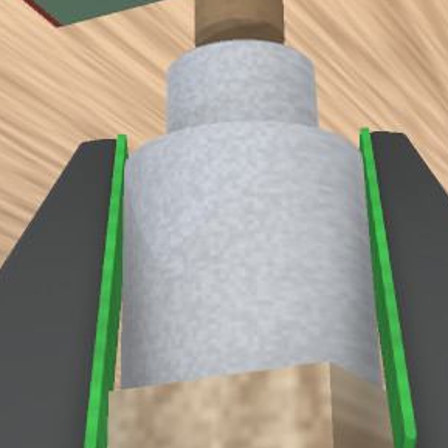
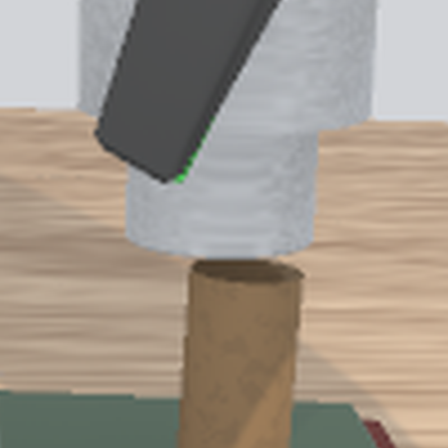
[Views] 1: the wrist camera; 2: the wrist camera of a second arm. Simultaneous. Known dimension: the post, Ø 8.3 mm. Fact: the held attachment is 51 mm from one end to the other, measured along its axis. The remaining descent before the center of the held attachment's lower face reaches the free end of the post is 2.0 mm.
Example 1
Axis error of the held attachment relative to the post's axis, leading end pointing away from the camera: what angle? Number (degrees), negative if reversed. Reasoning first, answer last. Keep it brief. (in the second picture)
Leading end at (218, 239)
10 mm back along its center line: (224, 102)
If it were straight, that would be at (229, 102)
The difference has a component of 0.0 px toward the camera
At about 2.29 px/mm, that's 0.0 / 2.29 = 0.0 mm
Its tail end leans asin(0.0 / 10) = 0° that way
So: 0

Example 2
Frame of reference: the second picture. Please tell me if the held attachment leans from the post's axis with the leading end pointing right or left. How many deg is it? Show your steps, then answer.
Leading end at (218, 239)
10 mm back along its center line: (224, 102)
If it were straight, that would be at (229, 102)
The difference has a component of 4.9 px left
At about 13.97 px/mm, that's 4.9 / 13.97 = 0.4 mm
Its tail end leans asin(0.4 / 10) = 2° that way, so its leading end points right
So: Right, 2 degrees

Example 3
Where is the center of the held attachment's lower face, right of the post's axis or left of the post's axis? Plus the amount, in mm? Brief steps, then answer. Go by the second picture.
Leading end at (218, 239), post at (246, 270)
Gap along the axis ≈ 2.0 mm
Pushed straight on, it lands at (216, 266)
Its miss has a component of 30.0 px left
Scale that way ≈ 13.74 px/mm
Offset = 30.0 / 13.74 = 2.2 mm
So: Left, 2.2 mm

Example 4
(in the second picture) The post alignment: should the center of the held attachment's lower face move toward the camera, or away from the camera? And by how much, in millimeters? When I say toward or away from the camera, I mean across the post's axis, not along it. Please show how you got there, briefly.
The second picture: leading end at (218, 239), post at (246, 270)
The first picture: leading end at (240, 72), post at (239, 41)
Let g be the gap along the axis, d the offset away from the second picture's camera, and s the offset to the right in the second picture
s ≈ -2.2 mm
In the second picture it looks 2.1 mm out along the axis: 0.98 g + 0.22 d = 2.1
In the first picture it looks 0.0 mm across the axis (right is positive): -0.96 d - 0.27 s = 0.0
Solving: g = 2.0 mm, d = 0.6 mm
So: Toward, 0.6 mm
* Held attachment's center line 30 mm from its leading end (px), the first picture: (252, 405)
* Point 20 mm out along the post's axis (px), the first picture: (244, 249)
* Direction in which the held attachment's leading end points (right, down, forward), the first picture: [-0.05, -0.89, 0.46]
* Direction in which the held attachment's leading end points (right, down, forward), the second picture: [-0.02, 0.95, 0.30]
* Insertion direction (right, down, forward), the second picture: [-0.06, 0.95, 0.30]
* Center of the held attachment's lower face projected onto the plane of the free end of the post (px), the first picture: (240, 53)
